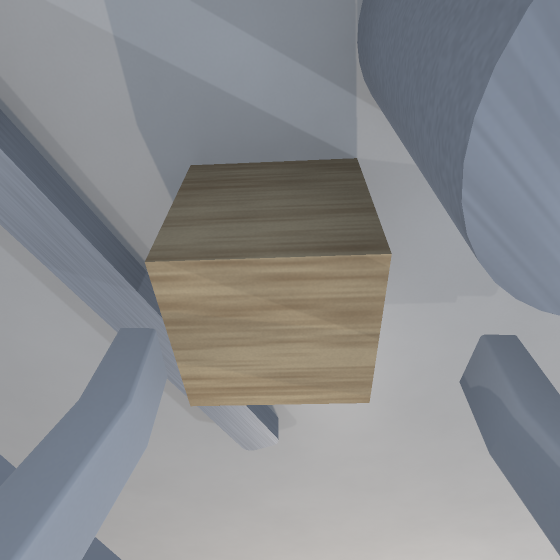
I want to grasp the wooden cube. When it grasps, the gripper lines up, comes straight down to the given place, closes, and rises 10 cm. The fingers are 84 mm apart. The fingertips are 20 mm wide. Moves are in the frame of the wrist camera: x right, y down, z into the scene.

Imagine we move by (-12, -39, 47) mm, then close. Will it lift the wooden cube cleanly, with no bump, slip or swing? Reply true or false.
true
